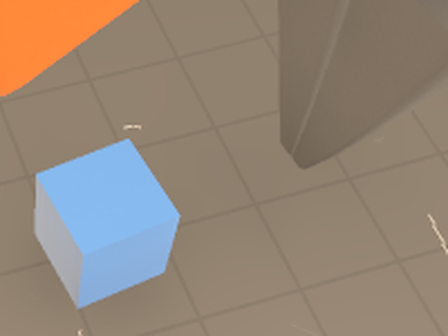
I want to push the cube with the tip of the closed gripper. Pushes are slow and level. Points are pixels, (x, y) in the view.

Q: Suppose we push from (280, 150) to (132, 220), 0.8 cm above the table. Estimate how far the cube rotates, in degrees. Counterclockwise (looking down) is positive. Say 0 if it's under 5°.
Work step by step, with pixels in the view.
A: In the view, it goes mostly left.
The center of mass is at (102, 225). Projected to the push's height, it's at (101, 235).
The push's line passes through the center of mass.
Pushing left, through the center of mass, slides it with almost no turn.
Answer: 0
